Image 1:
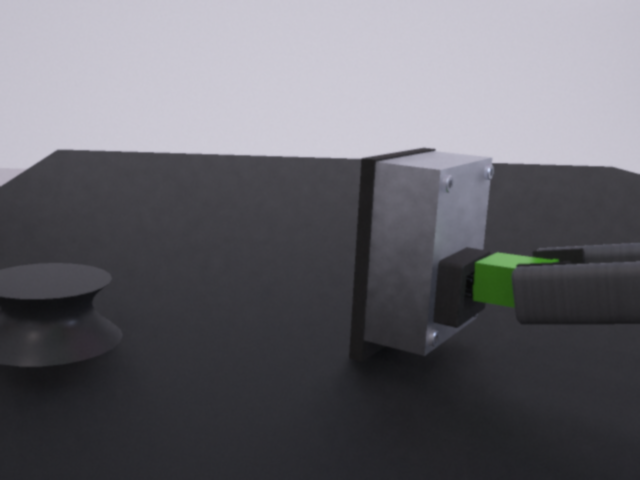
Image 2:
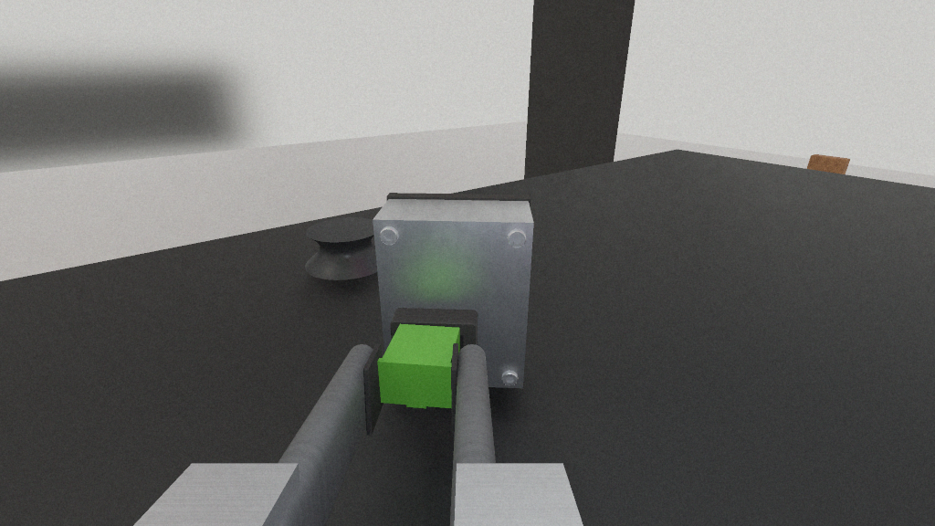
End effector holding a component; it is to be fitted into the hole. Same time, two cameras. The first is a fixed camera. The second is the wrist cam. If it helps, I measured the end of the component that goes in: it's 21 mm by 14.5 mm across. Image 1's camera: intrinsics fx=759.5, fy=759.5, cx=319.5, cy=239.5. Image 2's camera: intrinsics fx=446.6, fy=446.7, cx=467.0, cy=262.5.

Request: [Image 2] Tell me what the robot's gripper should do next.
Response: Tilt the component's tail end 4° right and 2° farther from the camera, pivoting on its leading end. Shift the component 1.9 mm right and 5.7 mm farther from the camera. Then push it straight in.
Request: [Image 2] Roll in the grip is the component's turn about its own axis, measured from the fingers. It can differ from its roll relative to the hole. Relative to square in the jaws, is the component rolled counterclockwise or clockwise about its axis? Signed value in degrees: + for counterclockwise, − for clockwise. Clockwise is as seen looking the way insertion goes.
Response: 0
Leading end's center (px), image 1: (484, 275)
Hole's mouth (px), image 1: (474, 288)
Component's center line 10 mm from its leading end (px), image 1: (510, 279)
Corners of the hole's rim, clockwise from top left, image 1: (466, 275), (486, 264), (482, 300), (462, 314)
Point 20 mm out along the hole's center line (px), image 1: (526, 298)
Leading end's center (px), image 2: (430, 343)
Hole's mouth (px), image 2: (434, 351)
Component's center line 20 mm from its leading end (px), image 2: (418, 377)
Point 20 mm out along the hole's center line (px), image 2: (426, 387)
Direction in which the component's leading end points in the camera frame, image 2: [0.11, -0.36, 0.93]
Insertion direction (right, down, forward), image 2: [0.05, -0.41, 0.91]
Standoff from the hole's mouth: 3.7 mm
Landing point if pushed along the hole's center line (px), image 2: (431, 337)
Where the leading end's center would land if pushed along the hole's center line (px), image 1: (475, 274)
